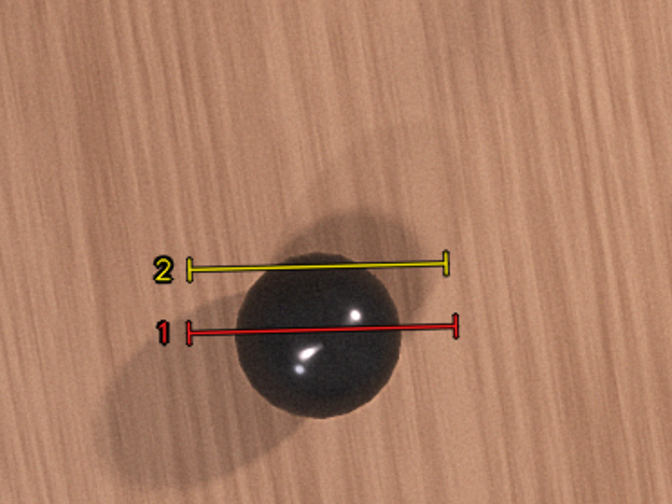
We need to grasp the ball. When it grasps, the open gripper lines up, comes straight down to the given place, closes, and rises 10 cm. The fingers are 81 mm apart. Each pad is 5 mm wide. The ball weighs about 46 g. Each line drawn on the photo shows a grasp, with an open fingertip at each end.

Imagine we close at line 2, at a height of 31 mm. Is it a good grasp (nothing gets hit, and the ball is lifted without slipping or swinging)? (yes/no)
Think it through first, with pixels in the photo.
Open fingertips: (189, 269) and (446, 263)
Way in: clear.
The fingers overlap it by 13 mm from their tips.
They meet a corner or a slope.
That's too steep for friction to hold.
Answer: no
